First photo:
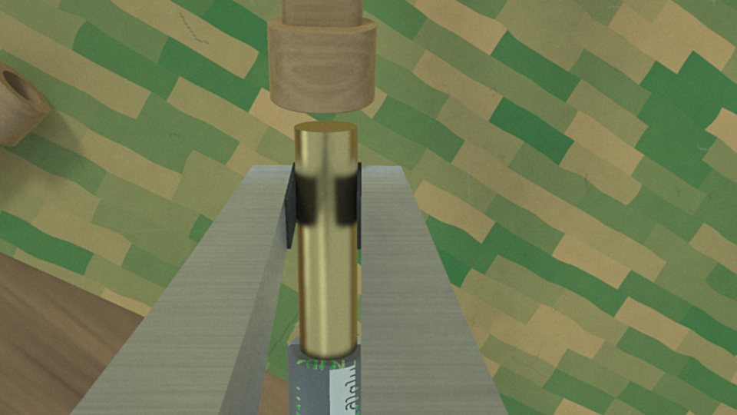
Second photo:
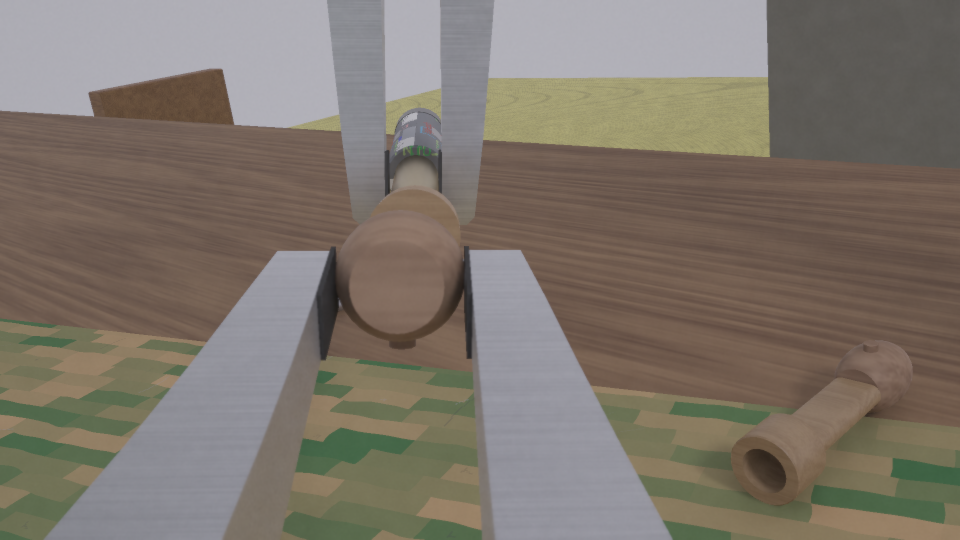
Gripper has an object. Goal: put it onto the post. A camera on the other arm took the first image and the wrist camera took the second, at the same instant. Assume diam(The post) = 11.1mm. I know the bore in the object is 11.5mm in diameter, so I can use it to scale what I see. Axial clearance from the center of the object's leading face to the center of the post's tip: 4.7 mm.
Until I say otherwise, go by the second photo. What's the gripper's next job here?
Swing the object's rear end 8° toward the bottom of the picture, pivoting on its leading end. Move the object 0.6 mm to the left and 1.5 mm toward the top of the picture. Then guide it straight on.
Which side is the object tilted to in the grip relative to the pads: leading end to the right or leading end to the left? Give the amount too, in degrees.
0°
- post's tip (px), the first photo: [325, 126]
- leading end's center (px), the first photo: [322, 98]
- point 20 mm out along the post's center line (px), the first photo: [324, 7]
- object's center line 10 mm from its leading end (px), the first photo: [322, 40]
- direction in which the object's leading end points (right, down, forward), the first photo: [-0.02, 0.90, 0.43]
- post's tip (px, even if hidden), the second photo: [413, 216]
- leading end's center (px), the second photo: [415, 229]
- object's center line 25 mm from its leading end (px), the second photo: [410, 244]
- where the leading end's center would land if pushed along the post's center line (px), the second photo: [416, 223]
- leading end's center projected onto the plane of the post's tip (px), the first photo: [322, 124]
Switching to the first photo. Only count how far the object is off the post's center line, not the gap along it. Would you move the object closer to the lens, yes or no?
Yes
